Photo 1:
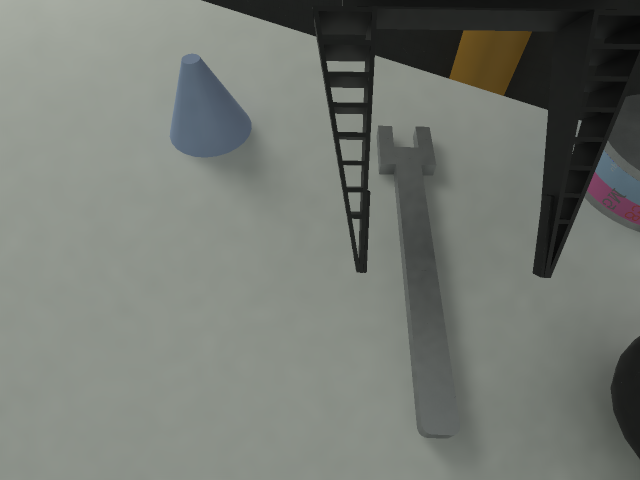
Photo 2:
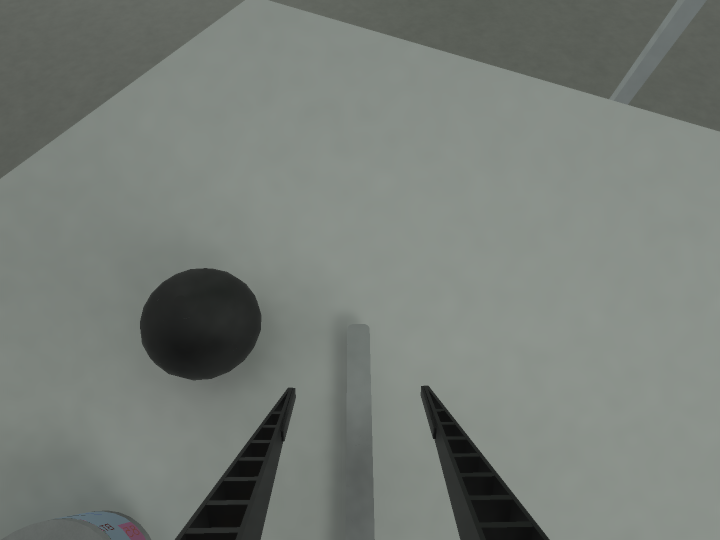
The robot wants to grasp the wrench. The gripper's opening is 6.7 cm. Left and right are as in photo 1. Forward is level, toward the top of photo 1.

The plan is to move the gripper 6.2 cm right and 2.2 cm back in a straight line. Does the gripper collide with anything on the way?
Yes.
